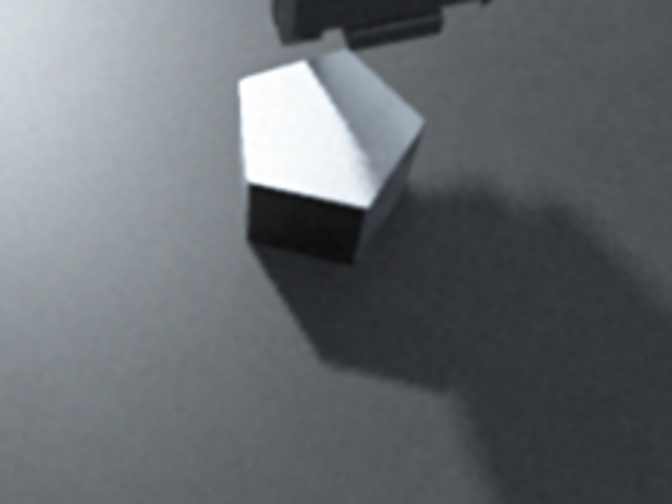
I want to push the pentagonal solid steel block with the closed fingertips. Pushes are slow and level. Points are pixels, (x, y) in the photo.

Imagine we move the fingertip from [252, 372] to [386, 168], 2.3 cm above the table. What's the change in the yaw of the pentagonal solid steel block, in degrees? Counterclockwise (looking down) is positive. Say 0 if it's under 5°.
46
